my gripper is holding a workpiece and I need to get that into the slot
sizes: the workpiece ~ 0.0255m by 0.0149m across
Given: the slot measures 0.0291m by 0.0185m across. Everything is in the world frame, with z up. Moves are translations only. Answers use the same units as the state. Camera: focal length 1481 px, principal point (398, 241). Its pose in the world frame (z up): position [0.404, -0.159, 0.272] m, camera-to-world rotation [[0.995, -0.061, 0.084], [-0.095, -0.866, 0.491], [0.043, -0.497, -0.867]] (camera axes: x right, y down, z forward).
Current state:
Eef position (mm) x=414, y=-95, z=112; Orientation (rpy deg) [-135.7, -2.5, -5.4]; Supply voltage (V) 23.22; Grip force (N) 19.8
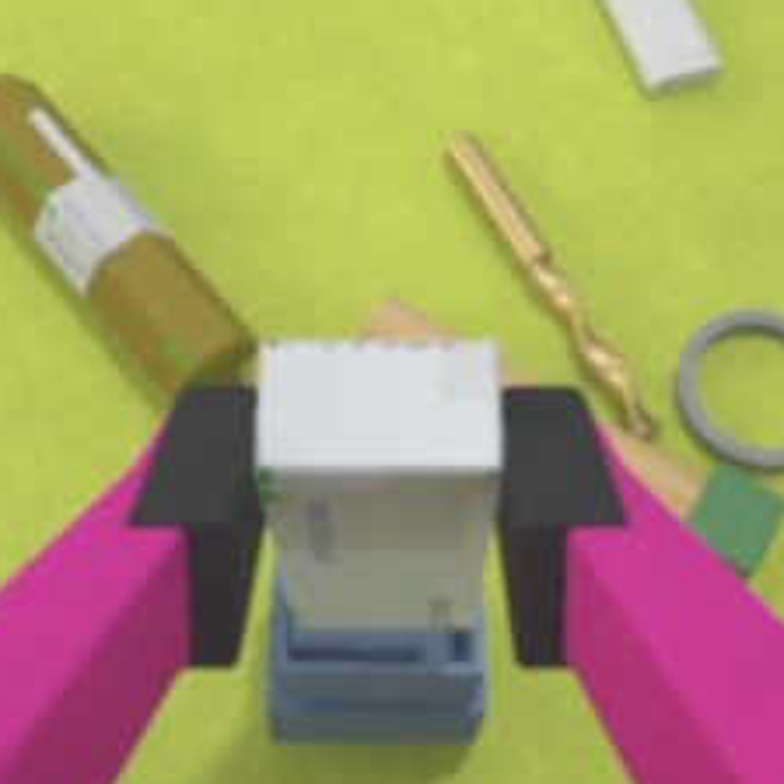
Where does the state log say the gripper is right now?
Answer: x=414, y=-95, z=112
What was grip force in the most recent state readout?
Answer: 19.8 N
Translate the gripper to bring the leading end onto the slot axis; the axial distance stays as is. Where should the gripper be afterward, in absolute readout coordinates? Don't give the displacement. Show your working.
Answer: Now at x=414, y=-95, z=112
Move by x=0, y=1, z=0
x: 414 + 0 = 414
y: -95 + 1 = -94
z: 112 + 0 = 112
So: x=414, y=-94, z=112
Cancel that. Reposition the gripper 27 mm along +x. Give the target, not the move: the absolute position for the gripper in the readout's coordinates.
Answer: x=441, y=-95, z=112
